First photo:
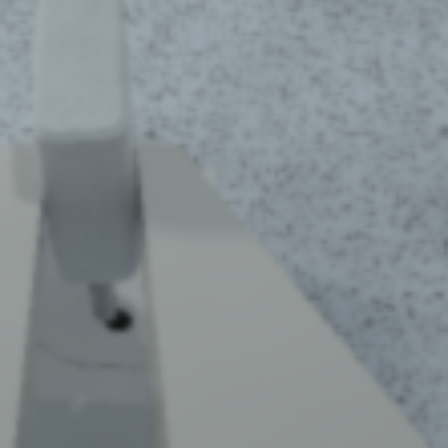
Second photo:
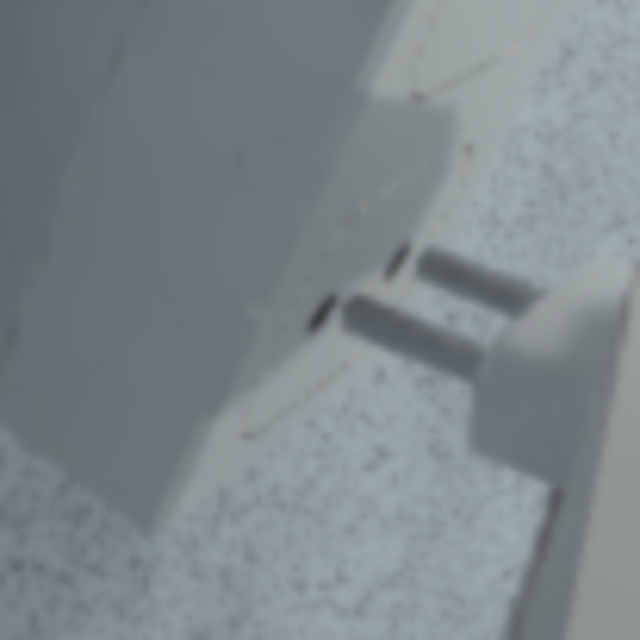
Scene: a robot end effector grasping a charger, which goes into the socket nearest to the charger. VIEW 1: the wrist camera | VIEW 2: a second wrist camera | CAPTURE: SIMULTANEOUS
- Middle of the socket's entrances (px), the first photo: (115, 278)
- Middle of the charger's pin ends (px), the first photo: (104, 271)
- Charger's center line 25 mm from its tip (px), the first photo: (93, 176)
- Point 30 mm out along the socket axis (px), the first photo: (145, 165)
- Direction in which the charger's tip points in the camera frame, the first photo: [0.08, 0.78, 0.62]
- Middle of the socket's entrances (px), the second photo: (361, 287)
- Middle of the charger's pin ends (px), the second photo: (386, 285)
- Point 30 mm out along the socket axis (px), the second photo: (587, 440)
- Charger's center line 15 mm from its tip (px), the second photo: (510, 335)
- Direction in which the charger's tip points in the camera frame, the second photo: [-0.92, -0.34, 0.22]
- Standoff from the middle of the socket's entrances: 2.5 mm
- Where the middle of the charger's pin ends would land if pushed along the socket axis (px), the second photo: (367, 272)
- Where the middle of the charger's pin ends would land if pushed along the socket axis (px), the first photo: (102, 279)
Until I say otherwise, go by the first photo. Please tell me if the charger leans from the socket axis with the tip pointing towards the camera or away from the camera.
Away
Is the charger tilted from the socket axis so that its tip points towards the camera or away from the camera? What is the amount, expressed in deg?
2.8 degrees away
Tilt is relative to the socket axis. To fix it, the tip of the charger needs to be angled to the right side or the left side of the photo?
It needs to be angled to the left side.
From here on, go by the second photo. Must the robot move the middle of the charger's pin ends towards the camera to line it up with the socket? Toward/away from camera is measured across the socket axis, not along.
No
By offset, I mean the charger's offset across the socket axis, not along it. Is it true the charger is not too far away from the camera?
Yes
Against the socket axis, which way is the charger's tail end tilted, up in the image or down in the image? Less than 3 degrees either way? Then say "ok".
Up
